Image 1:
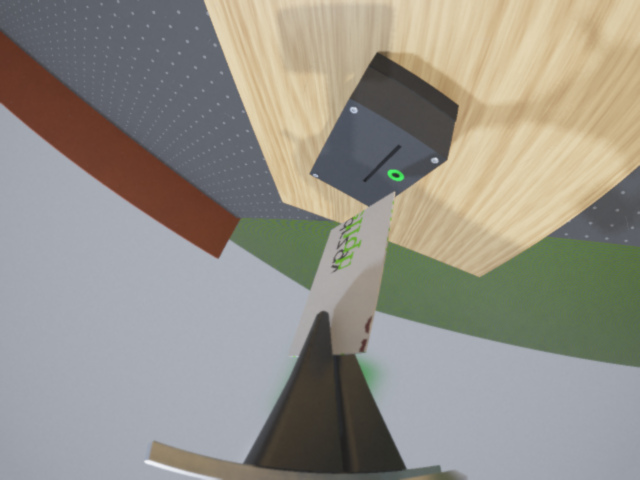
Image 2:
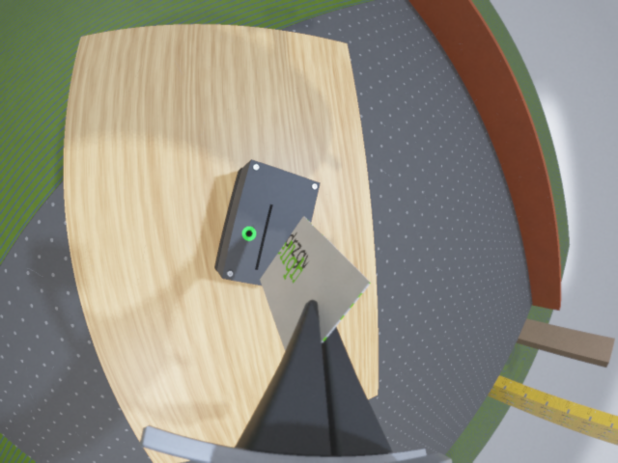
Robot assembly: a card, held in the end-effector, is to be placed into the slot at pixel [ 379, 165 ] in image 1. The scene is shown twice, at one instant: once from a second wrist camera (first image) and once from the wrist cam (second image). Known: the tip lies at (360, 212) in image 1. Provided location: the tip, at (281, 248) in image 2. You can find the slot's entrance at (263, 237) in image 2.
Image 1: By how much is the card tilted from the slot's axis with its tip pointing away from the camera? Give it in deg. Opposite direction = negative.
+19
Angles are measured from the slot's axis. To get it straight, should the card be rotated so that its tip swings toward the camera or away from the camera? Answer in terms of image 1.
Toward the camera
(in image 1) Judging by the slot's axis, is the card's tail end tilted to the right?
yes
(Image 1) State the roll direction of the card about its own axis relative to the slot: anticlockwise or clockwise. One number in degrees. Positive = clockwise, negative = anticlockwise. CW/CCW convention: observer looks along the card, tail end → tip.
+15
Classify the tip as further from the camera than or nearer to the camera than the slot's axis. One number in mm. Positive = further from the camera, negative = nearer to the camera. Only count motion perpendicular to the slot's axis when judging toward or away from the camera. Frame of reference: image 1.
-6
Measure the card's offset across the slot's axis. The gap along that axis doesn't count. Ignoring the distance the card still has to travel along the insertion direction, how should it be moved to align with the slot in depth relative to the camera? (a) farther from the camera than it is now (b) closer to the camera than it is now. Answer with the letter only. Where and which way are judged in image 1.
a
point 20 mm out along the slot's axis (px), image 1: (370, 188)
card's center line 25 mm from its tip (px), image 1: (351, 245)
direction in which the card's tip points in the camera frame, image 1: [0.28, -0.76, 0.58]
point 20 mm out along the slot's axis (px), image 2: (271, 238)
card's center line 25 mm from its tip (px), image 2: (291, 265)
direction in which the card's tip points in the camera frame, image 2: [-0.32, -0.36, 0.88]
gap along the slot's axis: 42 mm
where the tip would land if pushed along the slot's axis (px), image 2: (263, 244)
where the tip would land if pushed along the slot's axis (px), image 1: (381, 160)
